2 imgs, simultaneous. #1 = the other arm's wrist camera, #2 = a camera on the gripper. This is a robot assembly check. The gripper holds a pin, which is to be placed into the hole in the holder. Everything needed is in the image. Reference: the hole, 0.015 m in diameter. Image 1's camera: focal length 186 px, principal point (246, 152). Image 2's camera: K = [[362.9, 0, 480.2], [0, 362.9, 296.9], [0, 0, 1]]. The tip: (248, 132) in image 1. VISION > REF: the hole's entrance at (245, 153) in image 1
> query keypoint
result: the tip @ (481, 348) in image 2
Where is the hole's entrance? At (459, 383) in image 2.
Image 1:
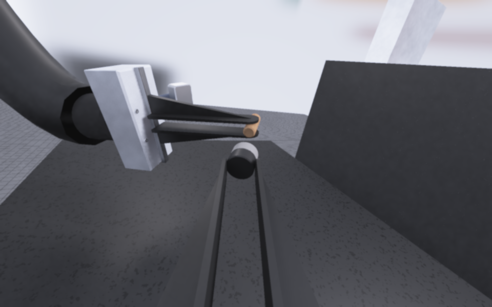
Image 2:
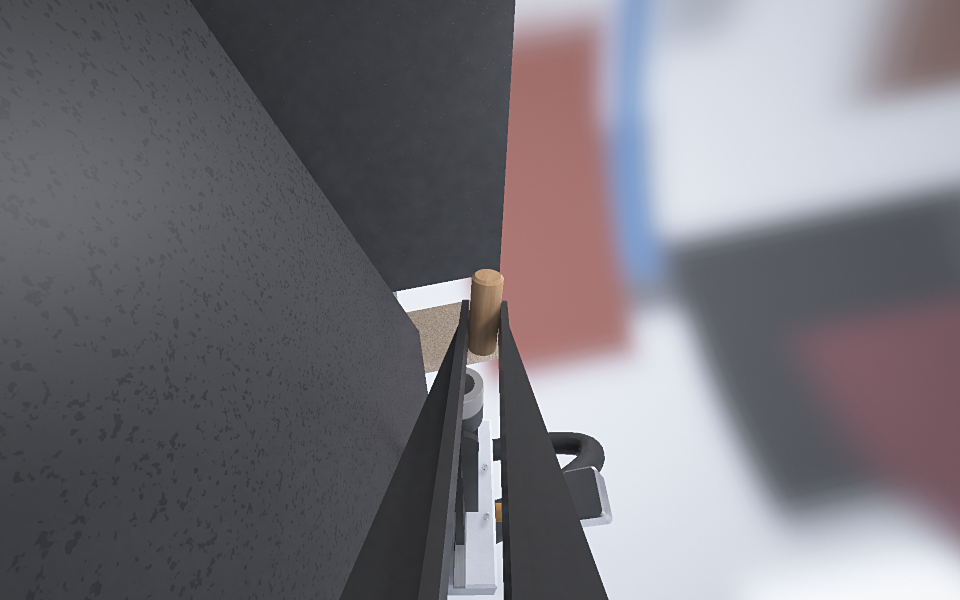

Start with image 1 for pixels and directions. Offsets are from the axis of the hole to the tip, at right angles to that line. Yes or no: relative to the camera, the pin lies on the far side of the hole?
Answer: No
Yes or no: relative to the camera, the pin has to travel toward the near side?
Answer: No
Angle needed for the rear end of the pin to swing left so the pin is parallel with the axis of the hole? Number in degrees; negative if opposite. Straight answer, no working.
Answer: 0
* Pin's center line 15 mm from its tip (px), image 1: (251, 126)
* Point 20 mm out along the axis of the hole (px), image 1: (249, 143)
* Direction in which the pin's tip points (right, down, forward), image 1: [-0.21, 0.54, -0.81]
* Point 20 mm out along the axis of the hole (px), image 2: (458, 351)
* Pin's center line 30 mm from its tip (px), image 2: (486, 290)
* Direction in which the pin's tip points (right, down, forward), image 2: [-0.07, 0.85, 0.53]
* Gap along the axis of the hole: 23.1 mm
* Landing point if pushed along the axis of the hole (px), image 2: (480, 385)
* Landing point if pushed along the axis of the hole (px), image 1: (244, 143)
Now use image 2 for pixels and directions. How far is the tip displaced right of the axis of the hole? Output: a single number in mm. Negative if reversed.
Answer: 10.2
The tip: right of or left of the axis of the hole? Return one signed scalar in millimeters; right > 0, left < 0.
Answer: 10.2
